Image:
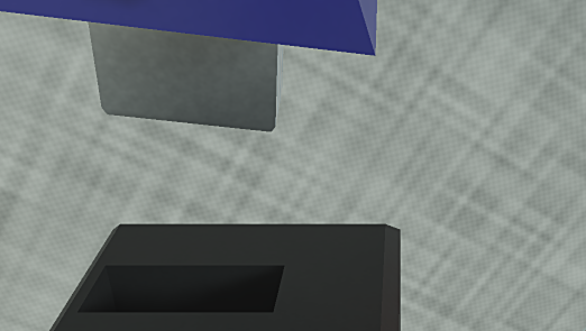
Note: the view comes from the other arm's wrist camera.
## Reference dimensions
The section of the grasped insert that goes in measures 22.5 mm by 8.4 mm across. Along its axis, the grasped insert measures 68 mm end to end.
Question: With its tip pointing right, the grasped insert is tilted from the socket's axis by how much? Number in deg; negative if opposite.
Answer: -3.9

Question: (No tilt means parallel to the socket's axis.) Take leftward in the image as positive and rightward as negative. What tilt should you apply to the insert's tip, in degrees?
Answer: -3.9°

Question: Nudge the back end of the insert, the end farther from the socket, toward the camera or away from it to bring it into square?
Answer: Away from it

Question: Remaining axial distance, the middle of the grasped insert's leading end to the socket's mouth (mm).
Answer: 21.2 mm

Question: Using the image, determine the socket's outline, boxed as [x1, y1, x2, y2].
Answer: [77, 265, 284, 312]

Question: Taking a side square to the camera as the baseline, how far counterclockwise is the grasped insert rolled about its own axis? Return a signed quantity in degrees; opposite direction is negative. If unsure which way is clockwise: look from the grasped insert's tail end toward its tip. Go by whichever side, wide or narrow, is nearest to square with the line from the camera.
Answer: -11.7

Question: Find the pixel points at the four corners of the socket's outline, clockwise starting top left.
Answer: (105, 265), (284, 265), (273, 312), (77, 312)

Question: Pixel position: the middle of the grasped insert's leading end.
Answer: (195, 106)

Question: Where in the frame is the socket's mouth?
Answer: (185, 287)

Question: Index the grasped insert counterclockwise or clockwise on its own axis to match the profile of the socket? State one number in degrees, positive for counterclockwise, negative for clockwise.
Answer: -1.5

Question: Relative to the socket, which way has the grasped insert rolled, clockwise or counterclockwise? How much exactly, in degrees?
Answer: 1.5° counterclockwise

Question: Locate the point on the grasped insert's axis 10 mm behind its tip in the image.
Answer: (191, 40)

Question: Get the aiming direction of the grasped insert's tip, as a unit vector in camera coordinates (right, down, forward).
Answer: [-0.14, 0.70, 0.70]

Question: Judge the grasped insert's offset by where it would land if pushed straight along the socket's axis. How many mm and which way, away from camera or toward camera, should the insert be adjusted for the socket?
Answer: 12.0 mm toward the camera.

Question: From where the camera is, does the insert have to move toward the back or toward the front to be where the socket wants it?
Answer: front

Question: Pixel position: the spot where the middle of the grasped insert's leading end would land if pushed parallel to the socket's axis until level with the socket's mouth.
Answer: (215, 240)

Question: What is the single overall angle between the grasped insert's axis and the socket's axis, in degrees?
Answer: 15.1

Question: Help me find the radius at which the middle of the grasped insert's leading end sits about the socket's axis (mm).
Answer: 13.0
